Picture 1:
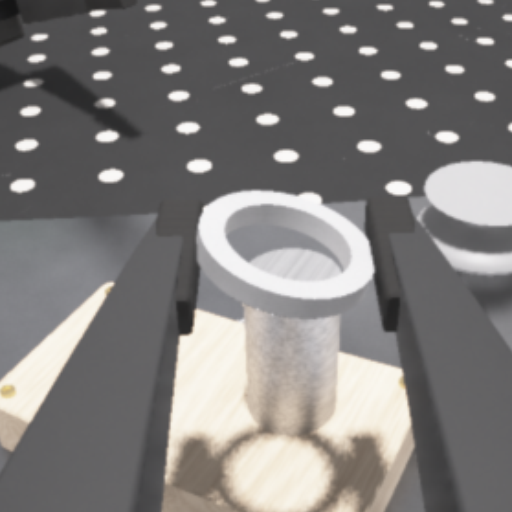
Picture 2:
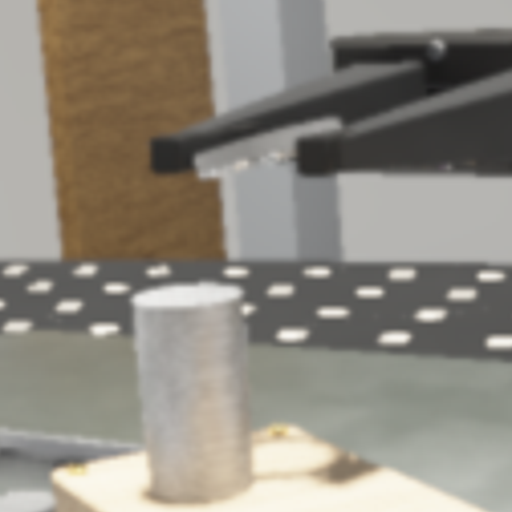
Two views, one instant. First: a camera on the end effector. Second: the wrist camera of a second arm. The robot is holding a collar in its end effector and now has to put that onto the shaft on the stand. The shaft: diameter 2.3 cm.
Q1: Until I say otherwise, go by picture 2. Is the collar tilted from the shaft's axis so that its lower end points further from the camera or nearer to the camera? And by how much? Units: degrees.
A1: 9° nearer
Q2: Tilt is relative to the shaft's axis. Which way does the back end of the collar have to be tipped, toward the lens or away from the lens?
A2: Toward the lens
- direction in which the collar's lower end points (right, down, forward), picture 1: [-0.23, 0.88, 0.42]
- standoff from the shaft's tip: 25.1 mm
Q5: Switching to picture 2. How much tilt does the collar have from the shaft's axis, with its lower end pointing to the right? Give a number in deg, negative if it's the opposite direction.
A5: 11
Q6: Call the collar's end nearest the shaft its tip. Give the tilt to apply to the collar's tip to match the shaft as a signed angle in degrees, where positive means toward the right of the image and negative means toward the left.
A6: -11°
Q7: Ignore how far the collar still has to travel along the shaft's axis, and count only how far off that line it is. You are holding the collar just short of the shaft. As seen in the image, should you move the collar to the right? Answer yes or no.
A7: No
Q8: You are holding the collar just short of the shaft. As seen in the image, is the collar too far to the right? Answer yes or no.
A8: Yes
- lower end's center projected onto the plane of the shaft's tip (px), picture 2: (280, 271)
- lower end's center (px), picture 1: (282, 261)
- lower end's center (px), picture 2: (272, 159)
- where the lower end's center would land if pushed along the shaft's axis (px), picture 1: (282, 362)
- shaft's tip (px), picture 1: (292, 276)
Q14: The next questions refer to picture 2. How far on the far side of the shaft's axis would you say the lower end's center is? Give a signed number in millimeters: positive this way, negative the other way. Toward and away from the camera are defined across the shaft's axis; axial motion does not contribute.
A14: 21.1
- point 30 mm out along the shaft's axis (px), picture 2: (175, 153)
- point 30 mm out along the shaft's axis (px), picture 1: (292, 162)
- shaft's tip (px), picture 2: (187, 295)
